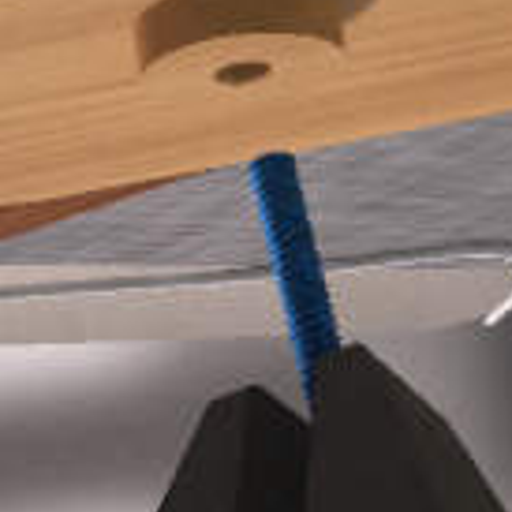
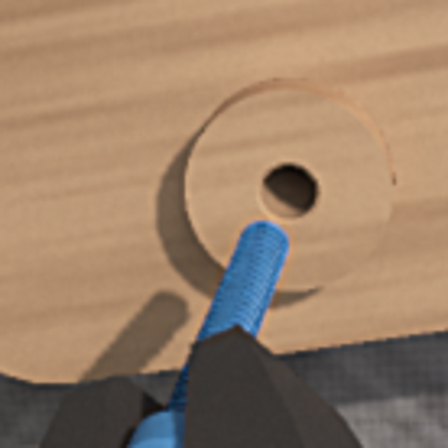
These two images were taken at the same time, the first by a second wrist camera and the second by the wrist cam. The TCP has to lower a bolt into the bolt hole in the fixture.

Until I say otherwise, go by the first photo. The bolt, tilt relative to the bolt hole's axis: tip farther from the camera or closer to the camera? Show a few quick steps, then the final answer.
If it were straight, the bolt would be seen about 75° from end-on
It's seen about 65° from end-on
Its back end leans 75 - 65 = 10° closer to the camera, so its tip points farther from the camera
Answer: Farther

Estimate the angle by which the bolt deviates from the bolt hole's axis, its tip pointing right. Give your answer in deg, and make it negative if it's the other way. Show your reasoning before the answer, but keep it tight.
Tip at x=271, y=161
10 mm back along its center line: x=300, y=275
If it were straight, that would be at x=289, y=283
The difference has a component of 11.7 px right
At about 12.62 px/mm, that's 11.7 / 12.62 = 0.9 mm
Its back end leans asin(0.9 / 10) = 5° that way, so its tip points left
Answer: -5

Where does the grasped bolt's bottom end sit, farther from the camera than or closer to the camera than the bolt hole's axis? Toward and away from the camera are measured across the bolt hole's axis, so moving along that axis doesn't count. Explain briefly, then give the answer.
The first photo: tip at x=271, y=161, bolt hole at x=244, y=73
The second photo: tip at x=265, y=241, bolt hole at x=288, y=193
Let g be the gap along the axis, d the offset away from the first photo's camera, and s the offset to the right in the first photo
s ≈ 1.1 mm
In the first photo it looks 7.0 mm out along the axis: 0.94 g + 0.33 d = 7.0
In the second photo it looks 4.0 mm out along the axis: 0.32 g - 0.92 d + 0.2 s = 4.0
Solving: g = 7.9 mm, d = -1.4 mm
Answer: Closer

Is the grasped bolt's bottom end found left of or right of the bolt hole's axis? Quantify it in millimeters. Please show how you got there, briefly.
Tip at x=271, y=161, bolt hole at x=244, y=73
Gap along the axis ≈ 7.9 mm
Pushed straight in, it lands at x=257, y=66
Its miss has a component of 13.2 px right
Scale that way ≈ 12.32 px/mm
Offset = 13.2 / 12.32 = 1.1 mm
Answer: Right, 1.1 mm
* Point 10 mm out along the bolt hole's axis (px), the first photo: x=262, y=192
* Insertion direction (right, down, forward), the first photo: [-0.15, -0.99, 0.06]
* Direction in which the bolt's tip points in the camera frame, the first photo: [-0.25, -0.94, 0.21]
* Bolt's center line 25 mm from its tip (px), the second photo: x=188, y=432
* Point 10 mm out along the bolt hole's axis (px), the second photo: x=277, y=235
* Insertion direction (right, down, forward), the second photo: [0.07, -0.44, 0.90]
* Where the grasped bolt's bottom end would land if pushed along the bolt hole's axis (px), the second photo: x=274, y=208

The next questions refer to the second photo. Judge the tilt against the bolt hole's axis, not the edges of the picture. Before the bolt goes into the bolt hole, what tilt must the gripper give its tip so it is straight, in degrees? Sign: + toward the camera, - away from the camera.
-10°
